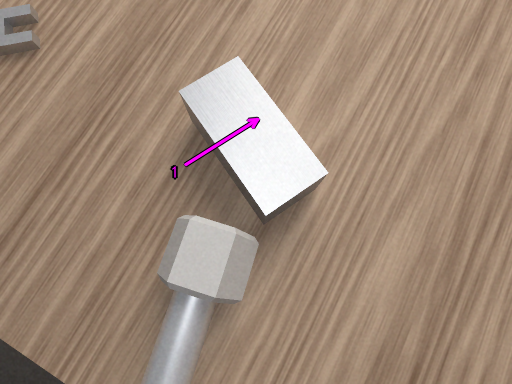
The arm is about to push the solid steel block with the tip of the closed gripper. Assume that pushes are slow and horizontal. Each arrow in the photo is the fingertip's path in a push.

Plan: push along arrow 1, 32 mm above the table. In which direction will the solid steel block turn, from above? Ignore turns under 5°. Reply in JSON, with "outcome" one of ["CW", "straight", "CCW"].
{"outcome": "CW"}
